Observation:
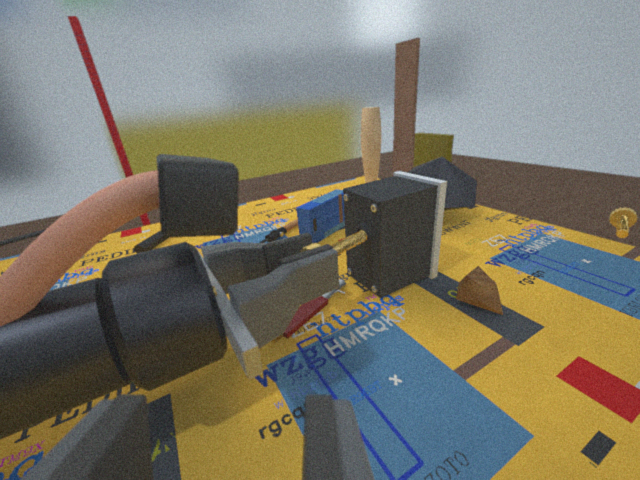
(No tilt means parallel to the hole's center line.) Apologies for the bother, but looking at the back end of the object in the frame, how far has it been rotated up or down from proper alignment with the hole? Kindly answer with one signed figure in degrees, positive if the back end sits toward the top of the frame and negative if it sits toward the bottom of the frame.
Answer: -6°
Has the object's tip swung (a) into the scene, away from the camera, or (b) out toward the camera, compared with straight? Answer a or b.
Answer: a
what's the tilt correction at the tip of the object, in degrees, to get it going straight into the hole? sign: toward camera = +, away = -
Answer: +11°
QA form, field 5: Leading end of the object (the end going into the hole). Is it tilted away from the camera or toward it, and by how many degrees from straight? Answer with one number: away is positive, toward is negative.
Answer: 11°
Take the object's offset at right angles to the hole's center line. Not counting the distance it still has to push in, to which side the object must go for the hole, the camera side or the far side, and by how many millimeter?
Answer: To the far side, 3.4 mm.
